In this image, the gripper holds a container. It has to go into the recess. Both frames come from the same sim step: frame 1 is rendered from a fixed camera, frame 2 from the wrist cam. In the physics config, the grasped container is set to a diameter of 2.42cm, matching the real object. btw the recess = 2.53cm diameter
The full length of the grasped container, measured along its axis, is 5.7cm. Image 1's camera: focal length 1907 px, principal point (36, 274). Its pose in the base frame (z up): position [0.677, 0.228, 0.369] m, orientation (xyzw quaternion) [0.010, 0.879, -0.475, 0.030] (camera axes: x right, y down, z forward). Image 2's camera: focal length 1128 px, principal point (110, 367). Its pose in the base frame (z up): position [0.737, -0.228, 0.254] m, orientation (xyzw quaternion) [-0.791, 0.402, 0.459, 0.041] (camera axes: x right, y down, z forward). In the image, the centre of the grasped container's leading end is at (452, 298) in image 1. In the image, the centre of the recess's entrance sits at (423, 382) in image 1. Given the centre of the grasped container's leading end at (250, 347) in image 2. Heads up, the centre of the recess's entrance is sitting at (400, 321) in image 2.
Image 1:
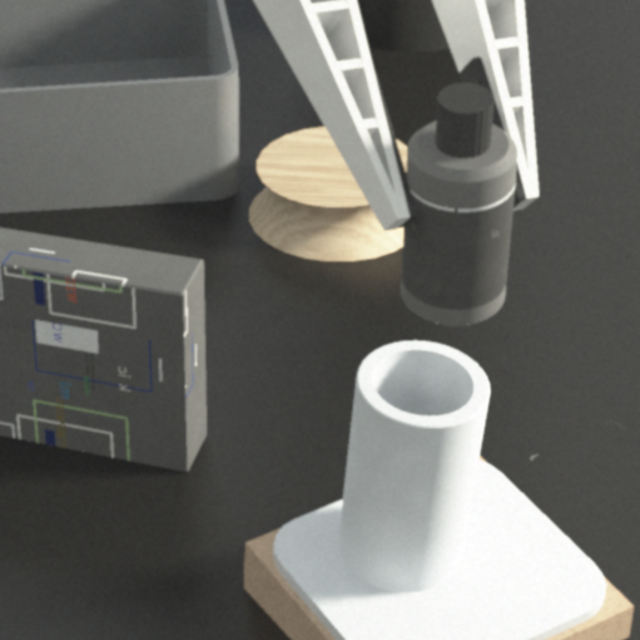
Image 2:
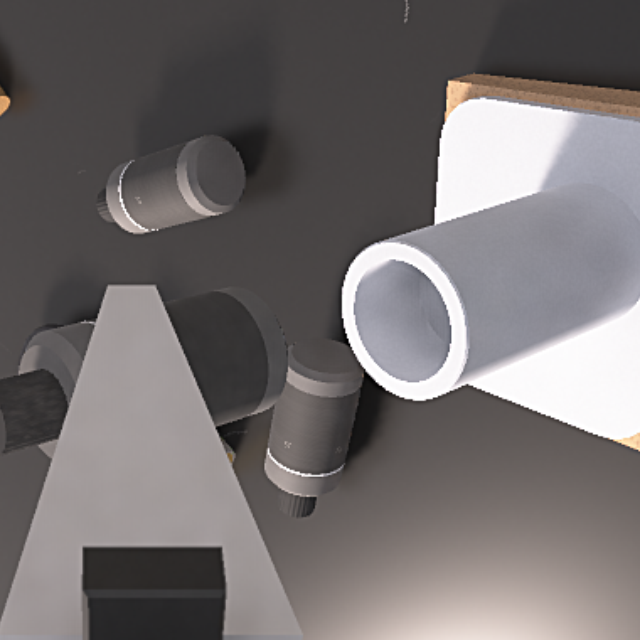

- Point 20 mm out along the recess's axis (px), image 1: (431, 320)
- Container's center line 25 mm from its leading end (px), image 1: (457, 215)
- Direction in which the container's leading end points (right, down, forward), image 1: [0.09, 0.77, 0.63]
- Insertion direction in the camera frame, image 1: [0.02, 0.79, 0.62]
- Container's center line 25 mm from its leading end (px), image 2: (145, 377)
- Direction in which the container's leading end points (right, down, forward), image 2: [0.81, -0.22, 0.54]
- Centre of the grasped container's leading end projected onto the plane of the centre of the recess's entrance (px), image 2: (372, 305)
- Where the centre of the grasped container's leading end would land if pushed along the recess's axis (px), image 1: (436, 401)

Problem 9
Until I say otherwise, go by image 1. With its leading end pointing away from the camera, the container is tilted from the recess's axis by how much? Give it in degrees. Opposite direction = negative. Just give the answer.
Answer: 2

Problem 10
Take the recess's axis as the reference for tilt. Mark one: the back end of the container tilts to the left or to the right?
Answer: left

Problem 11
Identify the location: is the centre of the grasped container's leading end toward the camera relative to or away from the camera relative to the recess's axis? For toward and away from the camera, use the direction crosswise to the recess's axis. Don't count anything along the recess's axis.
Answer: Toward

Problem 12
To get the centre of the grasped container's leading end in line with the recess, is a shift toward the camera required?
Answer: No

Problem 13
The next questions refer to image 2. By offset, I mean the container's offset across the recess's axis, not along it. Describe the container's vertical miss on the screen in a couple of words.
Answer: Too far up

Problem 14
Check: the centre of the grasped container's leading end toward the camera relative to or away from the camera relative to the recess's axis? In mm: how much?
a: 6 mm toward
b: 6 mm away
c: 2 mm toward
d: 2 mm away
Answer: b
